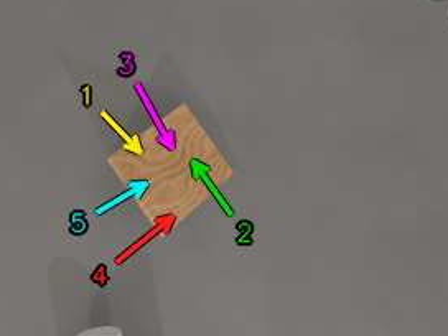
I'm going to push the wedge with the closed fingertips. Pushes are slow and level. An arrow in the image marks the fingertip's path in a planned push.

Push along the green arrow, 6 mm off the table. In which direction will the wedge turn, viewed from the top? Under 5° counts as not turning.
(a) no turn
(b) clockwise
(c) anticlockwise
c
